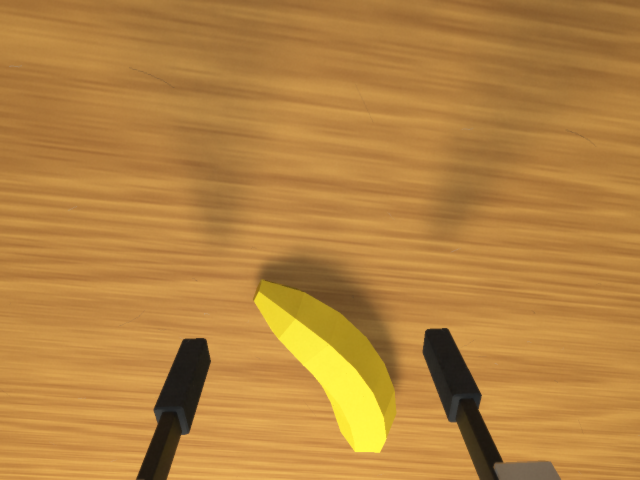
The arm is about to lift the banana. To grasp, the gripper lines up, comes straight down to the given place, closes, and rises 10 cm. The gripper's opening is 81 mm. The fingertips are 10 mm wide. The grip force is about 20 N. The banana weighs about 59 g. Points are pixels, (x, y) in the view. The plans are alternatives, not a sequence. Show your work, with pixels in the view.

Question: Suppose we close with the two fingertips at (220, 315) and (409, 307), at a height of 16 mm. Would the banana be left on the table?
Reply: Way in: clear.
The fingers overlap it by 9 mm from their tips.
They meet a corner or a slope.
That's too steep for friction to hold.
Answer: Yes

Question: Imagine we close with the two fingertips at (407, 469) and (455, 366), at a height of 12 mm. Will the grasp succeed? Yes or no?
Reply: Way in: clear.
Between the pads: nothing. They close 15 mm to the side of it.
Answer: No
